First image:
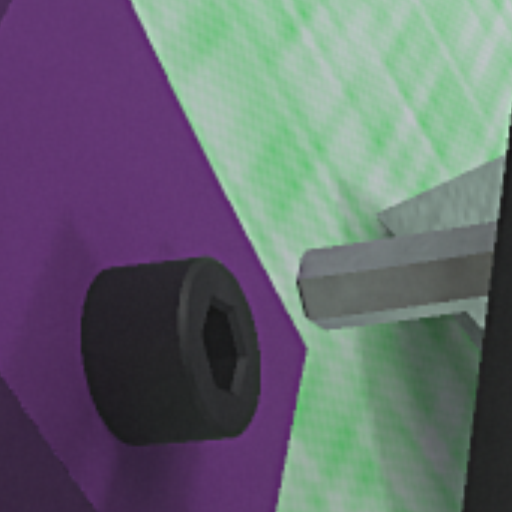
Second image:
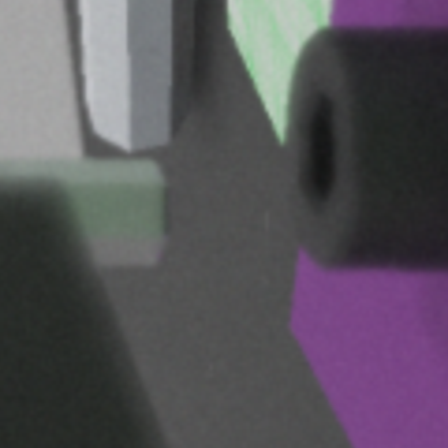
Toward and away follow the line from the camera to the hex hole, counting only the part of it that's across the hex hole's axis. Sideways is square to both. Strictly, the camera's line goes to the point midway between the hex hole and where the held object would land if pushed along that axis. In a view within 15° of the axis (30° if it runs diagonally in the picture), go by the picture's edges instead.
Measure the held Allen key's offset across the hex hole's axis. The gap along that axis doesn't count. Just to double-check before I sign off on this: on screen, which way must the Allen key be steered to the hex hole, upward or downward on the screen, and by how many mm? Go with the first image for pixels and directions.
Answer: Downward, 3.1 mm
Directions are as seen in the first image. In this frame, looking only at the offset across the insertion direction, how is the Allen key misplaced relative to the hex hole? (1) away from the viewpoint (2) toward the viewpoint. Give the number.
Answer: 2
